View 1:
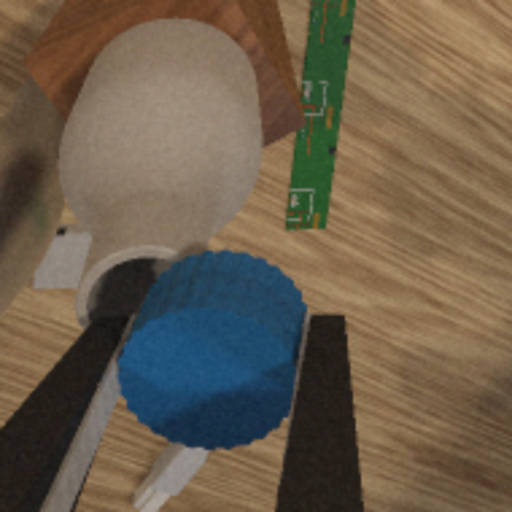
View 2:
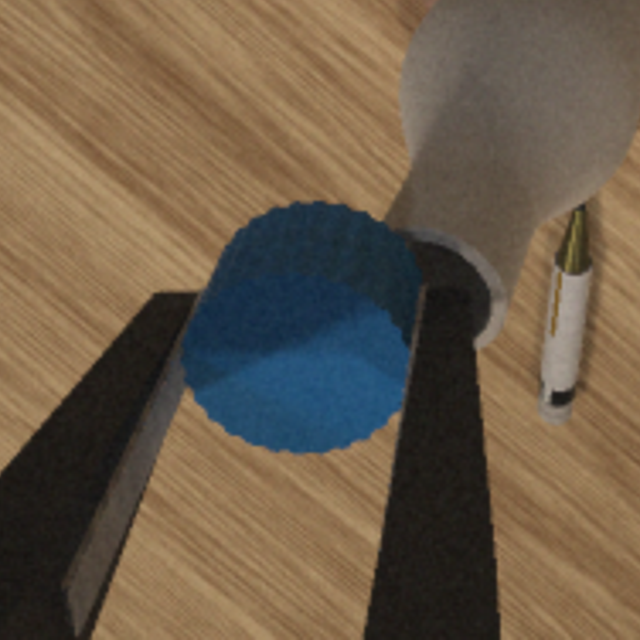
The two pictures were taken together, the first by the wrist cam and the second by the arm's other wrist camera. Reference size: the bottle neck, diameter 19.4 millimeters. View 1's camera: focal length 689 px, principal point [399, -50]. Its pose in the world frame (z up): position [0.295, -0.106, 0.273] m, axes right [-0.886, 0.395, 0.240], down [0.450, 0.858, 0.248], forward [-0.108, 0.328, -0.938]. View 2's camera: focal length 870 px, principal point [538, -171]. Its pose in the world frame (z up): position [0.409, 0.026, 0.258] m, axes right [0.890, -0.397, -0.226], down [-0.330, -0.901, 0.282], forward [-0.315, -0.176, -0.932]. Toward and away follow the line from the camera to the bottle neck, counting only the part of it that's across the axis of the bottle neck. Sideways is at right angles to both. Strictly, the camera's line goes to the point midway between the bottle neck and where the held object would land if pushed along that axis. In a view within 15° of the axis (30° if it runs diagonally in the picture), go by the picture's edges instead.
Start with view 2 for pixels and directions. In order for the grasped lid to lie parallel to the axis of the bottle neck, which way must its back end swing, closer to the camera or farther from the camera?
farther
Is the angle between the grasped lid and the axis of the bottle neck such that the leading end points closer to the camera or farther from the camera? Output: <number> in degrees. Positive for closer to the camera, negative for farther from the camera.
-6.6
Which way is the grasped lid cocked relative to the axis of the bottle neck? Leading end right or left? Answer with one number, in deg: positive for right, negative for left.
-11.8
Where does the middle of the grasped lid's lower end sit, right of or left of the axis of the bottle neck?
left
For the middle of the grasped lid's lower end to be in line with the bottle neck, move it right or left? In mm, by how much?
right, 12.4 mm
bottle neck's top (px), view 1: [142, 301]
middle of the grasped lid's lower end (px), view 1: [227, 318]
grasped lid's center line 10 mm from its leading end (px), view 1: [210, 374]
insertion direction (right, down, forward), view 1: [-0.24, -0.25, 0.94]
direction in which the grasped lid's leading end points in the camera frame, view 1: [-0.01, -0.27, 0.96]
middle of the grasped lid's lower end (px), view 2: [320, 287]
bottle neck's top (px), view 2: [430, 294]
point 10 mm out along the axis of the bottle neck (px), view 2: [400, 362]
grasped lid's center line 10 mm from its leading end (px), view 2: [299, 357]
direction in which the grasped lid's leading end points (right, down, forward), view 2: [-0.01, -0.27, 0.96]
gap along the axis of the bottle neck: 4.2 mm
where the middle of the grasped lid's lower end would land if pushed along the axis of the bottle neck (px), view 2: [335, 262]
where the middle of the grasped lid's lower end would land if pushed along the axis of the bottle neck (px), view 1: [226, 298]
